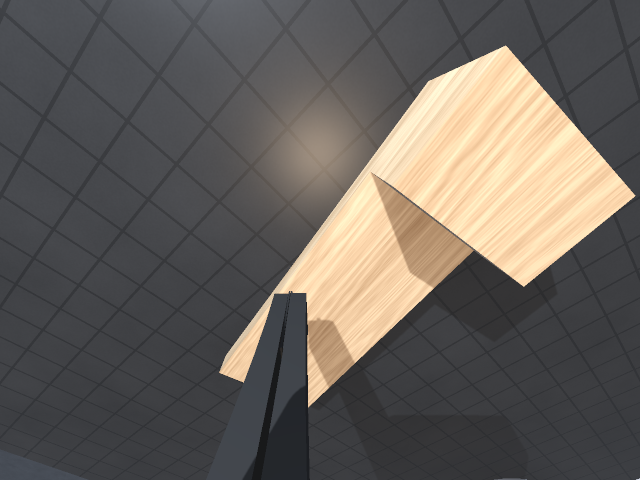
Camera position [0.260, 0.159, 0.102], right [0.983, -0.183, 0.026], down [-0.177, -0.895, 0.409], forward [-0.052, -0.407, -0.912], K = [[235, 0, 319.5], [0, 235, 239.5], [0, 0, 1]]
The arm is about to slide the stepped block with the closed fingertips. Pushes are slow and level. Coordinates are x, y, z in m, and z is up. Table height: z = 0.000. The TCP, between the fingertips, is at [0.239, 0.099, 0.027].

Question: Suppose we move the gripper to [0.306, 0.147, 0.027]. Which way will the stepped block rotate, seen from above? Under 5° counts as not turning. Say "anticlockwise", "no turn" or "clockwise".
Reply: clockwise
